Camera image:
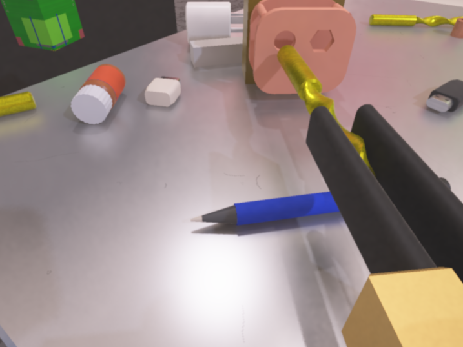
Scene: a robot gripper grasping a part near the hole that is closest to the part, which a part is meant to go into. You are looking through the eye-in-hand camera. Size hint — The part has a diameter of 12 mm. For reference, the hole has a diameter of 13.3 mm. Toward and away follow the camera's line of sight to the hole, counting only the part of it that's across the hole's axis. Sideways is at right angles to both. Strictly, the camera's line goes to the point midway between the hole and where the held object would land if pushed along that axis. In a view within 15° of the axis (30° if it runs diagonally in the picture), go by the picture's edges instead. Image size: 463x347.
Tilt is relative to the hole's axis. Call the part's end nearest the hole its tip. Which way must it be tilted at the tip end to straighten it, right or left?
right
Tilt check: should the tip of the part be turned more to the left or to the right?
right
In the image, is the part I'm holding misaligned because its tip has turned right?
No
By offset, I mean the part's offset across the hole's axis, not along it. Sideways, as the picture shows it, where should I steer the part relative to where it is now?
Further right
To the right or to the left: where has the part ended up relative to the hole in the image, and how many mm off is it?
To the left, 2.8 mm
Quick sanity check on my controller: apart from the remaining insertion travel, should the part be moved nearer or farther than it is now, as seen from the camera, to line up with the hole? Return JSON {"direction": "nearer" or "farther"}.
{"direction": "nearer"}
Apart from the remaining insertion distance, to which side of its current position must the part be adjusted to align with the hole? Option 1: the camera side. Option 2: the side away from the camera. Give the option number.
1
